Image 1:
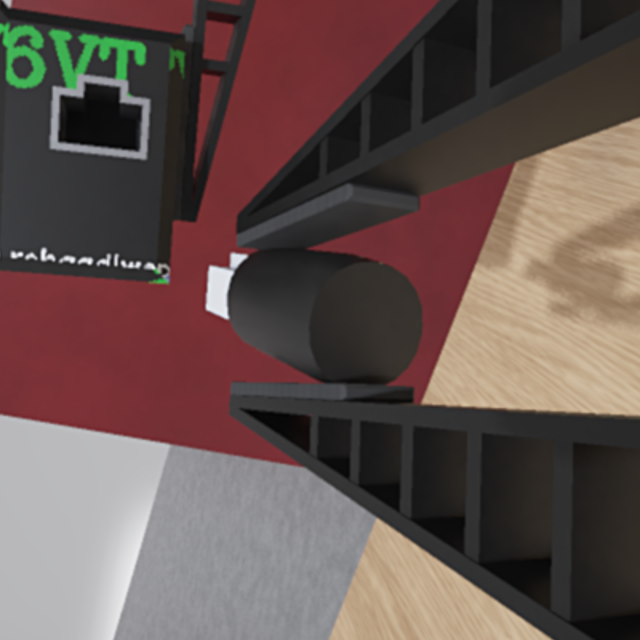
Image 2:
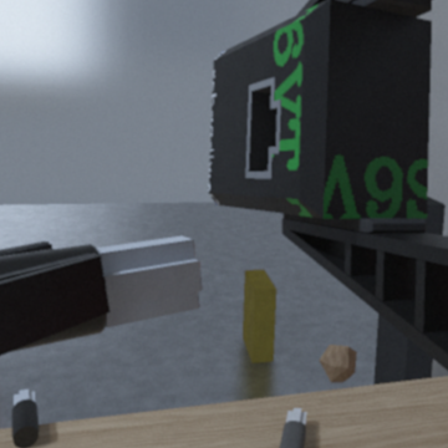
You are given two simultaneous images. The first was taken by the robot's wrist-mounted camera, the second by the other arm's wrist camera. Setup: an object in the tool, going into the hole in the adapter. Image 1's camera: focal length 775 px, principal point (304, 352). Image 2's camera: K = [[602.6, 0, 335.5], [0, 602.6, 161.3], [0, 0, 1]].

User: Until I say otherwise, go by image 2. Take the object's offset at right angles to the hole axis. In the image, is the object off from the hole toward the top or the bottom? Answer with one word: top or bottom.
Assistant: bottom
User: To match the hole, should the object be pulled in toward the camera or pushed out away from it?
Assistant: Pulled in
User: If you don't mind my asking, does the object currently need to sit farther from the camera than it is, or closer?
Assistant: closer
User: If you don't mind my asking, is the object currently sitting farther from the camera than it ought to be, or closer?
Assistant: farther
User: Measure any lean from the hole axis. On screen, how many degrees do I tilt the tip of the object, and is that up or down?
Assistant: 7°, down
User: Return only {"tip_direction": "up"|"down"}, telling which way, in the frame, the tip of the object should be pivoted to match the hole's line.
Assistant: {"tip_direction": "down"}
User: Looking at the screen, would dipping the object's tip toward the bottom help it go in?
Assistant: Yes
